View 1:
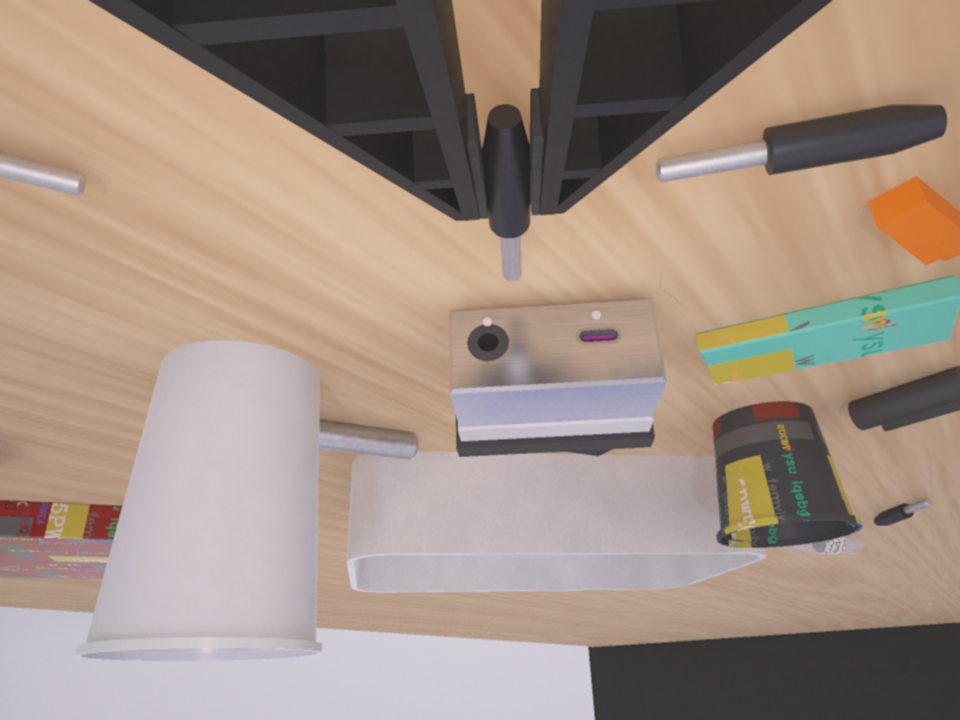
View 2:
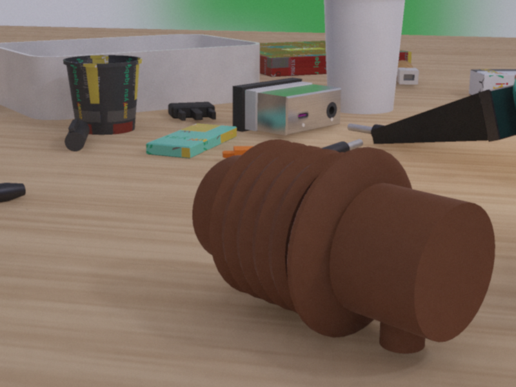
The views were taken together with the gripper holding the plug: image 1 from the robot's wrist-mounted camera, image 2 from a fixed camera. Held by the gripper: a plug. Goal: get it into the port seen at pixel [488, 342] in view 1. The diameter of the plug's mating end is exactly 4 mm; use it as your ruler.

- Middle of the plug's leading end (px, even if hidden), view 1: (512, 274)
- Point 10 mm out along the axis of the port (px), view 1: (485, 320)
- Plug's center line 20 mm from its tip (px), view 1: (509, 214)
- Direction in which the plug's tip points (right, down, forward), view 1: [0.07, 0.43, 0.90]
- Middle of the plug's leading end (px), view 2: (348, 126)
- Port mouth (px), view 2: (331, 110)
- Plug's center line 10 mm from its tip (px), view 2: (363, 129)
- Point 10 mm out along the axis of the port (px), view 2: (345, 112)
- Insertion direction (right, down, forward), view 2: [-0.73, -0.18, 0.66]
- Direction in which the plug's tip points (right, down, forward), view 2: [-0.72, -0.18, 0.67]
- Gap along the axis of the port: 18 mm
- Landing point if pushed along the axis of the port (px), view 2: (324, 122)
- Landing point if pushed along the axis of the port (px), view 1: (514, 316)

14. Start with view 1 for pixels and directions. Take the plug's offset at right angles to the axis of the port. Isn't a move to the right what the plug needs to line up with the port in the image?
No

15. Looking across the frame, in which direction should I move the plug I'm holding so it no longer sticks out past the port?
To the left.

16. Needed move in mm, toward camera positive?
6 mm

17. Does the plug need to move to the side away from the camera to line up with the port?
No
